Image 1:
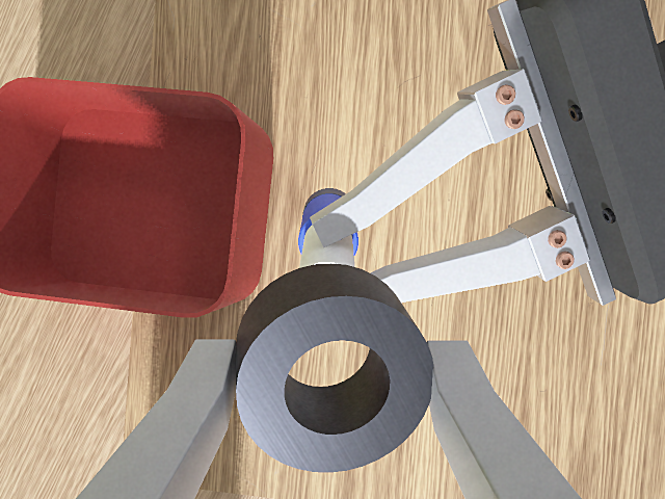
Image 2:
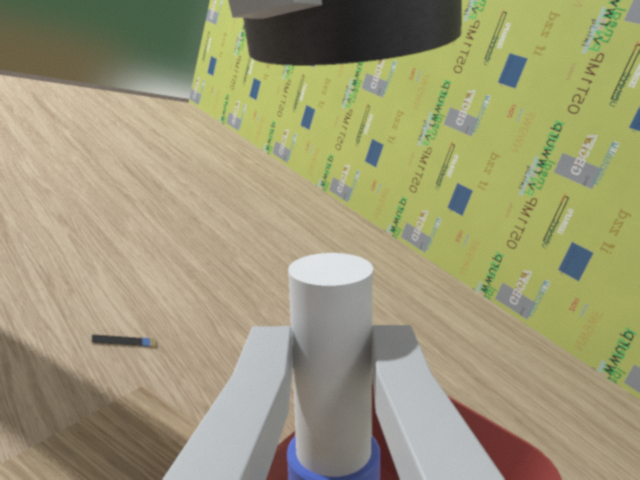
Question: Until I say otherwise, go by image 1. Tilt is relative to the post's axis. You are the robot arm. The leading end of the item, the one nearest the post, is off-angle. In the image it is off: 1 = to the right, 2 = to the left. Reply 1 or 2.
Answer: 2
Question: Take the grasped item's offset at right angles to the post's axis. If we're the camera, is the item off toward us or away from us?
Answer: toward us
